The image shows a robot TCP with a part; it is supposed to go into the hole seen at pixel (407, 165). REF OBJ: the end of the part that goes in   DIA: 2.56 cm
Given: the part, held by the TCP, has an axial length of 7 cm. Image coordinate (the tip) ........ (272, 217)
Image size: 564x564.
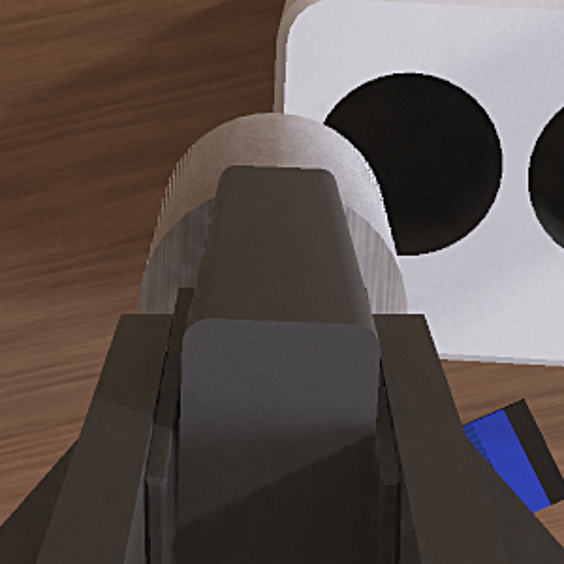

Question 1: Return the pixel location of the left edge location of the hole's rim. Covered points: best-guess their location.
(312, 164)
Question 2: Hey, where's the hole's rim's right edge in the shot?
(502, 166)
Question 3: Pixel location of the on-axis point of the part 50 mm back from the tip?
(272, 409)
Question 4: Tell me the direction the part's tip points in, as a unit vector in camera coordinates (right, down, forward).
[0.00, -0.23, 0.97]
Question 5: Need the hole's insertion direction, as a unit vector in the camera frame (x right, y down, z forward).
[0.05, -0.22, 0.97]
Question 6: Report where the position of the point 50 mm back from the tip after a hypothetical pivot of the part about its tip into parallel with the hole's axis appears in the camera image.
(243, 403)
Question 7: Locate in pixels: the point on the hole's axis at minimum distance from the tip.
(419, 235)
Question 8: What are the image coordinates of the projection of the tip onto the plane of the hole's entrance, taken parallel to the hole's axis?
(283, 150)
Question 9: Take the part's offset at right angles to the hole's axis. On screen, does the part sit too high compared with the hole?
Yes
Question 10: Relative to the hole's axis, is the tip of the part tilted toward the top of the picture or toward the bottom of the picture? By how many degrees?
up, 1°
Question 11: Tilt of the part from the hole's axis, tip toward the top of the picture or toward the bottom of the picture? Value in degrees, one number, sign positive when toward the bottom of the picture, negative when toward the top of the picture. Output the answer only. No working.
-1
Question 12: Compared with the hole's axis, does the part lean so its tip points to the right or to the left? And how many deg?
left, 3°
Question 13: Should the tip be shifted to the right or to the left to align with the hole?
right
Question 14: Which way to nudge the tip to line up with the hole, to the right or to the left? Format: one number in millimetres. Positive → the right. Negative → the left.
17
